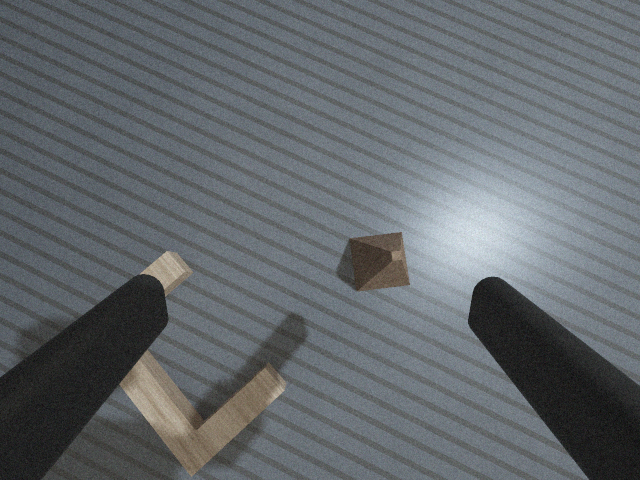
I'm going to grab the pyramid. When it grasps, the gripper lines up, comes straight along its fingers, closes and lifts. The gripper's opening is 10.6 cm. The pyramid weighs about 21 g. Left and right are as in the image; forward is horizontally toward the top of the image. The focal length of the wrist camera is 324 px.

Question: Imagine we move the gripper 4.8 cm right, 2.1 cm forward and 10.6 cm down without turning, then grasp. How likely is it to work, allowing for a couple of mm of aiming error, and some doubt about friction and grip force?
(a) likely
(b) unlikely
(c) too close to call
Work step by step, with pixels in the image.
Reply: Open fingertips: [311, 260] and [465, 261]
Their height above the table: 2.5 cm
Way in: clear.
The fingers overlap it by 2.8 cm from their tips.
Width at the pads: 2.4 cm
Once gripped, the pads press on it about 20° from head-on.
Weight: about 21 g
Center of mass: [383, 260]
The pads can hold that.
Answer: a

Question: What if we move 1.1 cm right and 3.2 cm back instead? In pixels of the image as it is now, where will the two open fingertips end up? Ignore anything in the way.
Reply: [196, 395] and [506, 397]

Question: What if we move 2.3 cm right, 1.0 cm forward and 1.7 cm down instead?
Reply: [245, 275] and [504, 277]

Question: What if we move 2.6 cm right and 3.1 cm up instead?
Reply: [213, 308] and [620, 311]

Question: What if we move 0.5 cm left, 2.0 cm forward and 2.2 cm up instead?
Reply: [120, 238] and [480, 240]
